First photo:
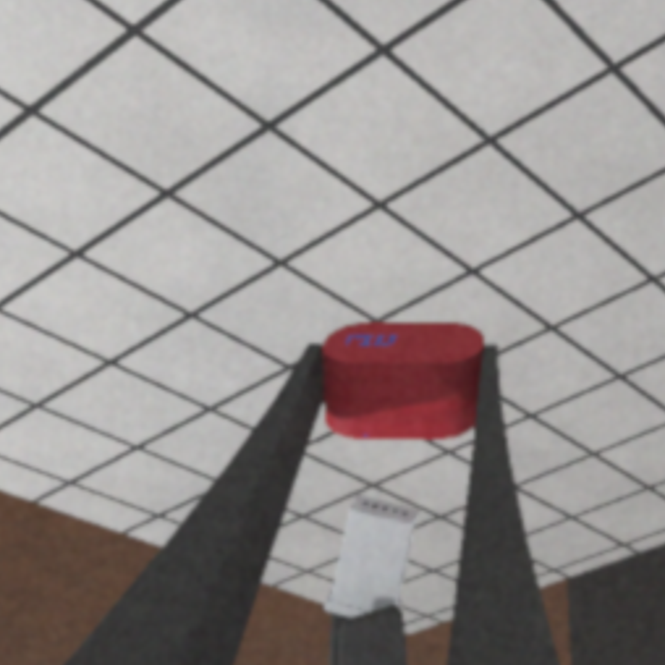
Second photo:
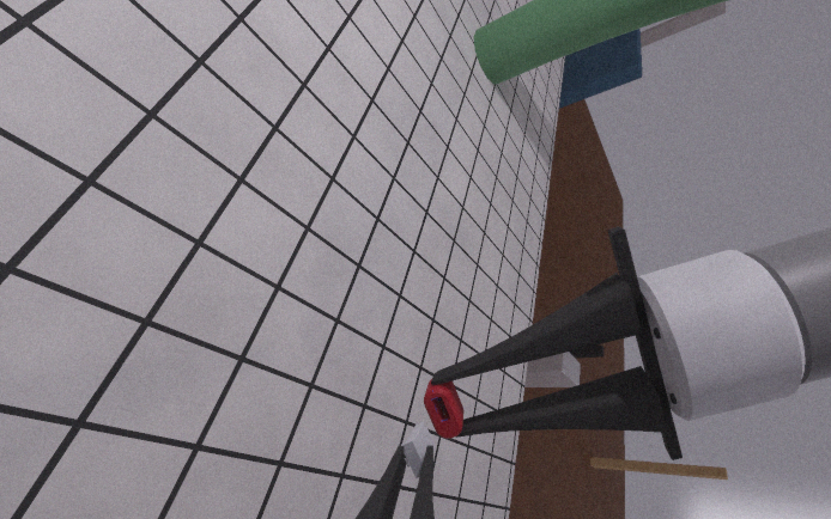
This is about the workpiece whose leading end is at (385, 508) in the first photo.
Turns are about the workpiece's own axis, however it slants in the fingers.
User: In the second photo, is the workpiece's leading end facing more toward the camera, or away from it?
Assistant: away

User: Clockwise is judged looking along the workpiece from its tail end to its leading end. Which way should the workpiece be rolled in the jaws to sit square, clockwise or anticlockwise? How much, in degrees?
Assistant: 25.8 deg clockwise
